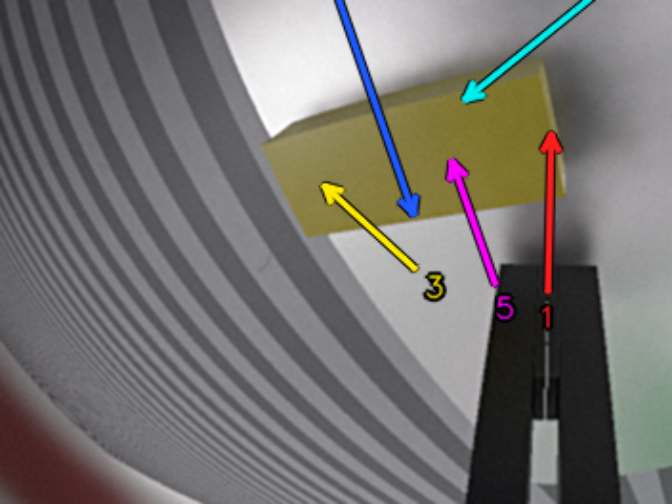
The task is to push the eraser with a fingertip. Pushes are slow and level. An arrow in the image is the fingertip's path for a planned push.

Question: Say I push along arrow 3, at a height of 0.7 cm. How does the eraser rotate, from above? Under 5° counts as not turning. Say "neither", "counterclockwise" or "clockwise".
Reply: clockwise
